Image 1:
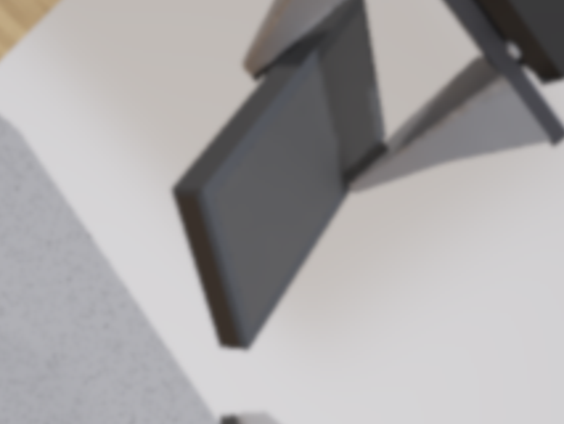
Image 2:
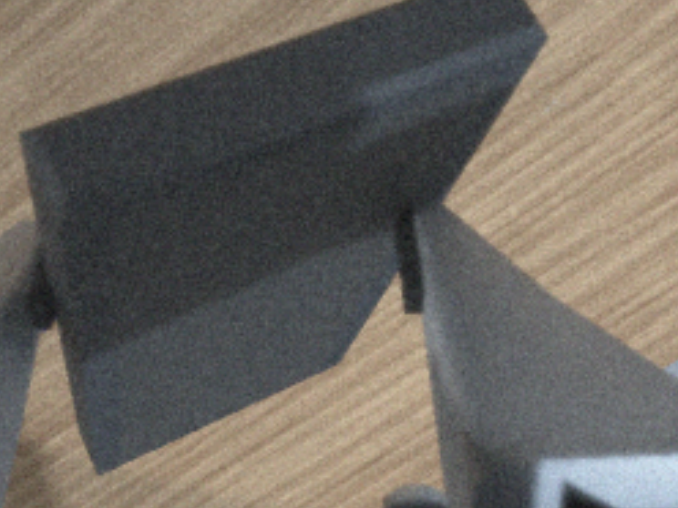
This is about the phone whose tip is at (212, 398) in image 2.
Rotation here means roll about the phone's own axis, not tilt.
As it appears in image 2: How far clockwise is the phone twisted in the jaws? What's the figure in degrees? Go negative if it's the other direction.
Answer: -25.2

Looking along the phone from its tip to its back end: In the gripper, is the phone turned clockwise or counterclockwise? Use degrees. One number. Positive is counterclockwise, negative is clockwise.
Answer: -25.2

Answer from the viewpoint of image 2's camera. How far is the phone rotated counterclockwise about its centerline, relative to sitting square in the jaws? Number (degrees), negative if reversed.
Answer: 25.2
